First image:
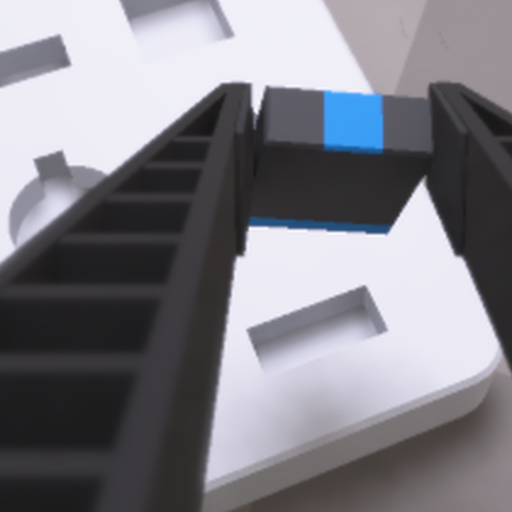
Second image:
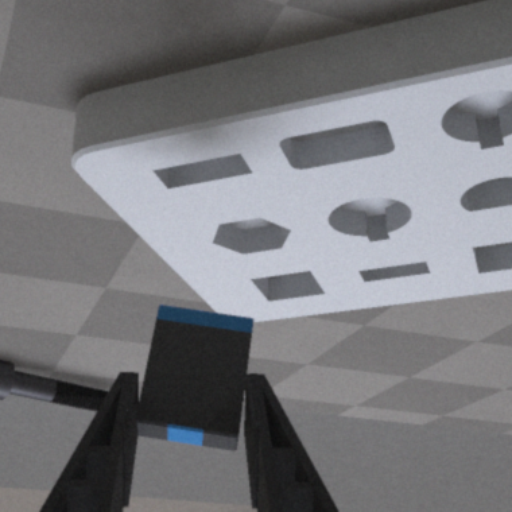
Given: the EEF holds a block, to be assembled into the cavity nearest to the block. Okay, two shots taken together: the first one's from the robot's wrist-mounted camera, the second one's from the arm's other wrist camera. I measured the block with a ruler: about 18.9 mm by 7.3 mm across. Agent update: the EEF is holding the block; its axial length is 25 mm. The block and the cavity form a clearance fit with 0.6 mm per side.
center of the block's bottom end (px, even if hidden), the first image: x=314, y=205
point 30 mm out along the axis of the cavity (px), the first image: x=322, y=235
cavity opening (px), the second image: x=202, y=171
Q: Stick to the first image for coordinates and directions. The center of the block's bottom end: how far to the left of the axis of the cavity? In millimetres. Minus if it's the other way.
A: +1.2
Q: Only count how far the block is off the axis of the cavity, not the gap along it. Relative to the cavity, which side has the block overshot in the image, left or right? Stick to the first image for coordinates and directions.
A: Left
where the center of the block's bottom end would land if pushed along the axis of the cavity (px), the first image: x=309, y=312
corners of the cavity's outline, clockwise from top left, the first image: x=245, y=329, x=366, y=284, x=388, y=331, x=265, y=378
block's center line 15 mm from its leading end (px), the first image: x=335, y=156
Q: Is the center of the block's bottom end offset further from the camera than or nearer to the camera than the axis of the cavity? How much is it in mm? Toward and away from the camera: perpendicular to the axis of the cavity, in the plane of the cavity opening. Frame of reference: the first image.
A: 2.9 mm further
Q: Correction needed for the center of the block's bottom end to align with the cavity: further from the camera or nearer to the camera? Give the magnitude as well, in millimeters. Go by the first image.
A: 2.9 mm nearer
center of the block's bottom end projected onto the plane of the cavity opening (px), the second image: x=207, y=178
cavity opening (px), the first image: x=317, y=330
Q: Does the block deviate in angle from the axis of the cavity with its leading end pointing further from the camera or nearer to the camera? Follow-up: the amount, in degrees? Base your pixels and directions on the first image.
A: 7° further
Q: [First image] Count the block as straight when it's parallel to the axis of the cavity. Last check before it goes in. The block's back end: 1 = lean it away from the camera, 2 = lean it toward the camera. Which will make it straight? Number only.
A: 1
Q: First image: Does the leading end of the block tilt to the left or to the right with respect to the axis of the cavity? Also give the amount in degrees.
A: 8° left
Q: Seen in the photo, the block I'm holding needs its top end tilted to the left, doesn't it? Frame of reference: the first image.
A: Yes
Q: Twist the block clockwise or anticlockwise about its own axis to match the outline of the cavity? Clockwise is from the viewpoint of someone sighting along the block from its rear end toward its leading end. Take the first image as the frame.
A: anticlockwise
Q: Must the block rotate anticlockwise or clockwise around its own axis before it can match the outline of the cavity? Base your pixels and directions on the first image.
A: anticlockwise
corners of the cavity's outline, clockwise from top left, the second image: x=152, y=170, x=240, y=153, x=253, y=173, x=167, y=189
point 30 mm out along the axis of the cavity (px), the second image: x=201, y=301
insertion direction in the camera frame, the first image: [0.00, 0.55, 0.84]
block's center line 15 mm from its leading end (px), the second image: x=194, y=388
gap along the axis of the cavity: 32.6 mm
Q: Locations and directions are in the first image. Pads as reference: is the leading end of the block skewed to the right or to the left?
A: left
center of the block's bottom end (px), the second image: x=206, y=319
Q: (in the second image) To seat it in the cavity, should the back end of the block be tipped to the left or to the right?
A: right
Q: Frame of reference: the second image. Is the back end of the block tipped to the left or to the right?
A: left
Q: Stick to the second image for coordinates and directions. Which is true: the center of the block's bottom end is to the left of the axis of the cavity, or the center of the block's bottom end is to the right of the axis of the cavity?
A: right
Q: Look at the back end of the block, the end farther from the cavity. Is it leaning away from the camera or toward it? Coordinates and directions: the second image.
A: Toward it
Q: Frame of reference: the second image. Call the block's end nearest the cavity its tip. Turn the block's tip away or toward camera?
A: toward
